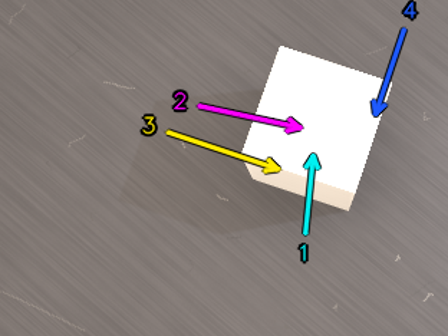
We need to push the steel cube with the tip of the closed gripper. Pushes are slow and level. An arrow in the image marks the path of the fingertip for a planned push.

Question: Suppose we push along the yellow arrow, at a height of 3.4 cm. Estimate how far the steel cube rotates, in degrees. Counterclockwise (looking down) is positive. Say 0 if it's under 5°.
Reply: 30

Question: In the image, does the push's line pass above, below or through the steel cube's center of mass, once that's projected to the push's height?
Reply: Below it

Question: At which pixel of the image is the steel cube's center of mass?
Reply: (316, 134)

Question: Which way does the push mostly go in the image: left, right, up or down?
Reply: right

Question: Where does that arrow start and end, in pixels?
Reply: From (168, 132) to (277, 169)
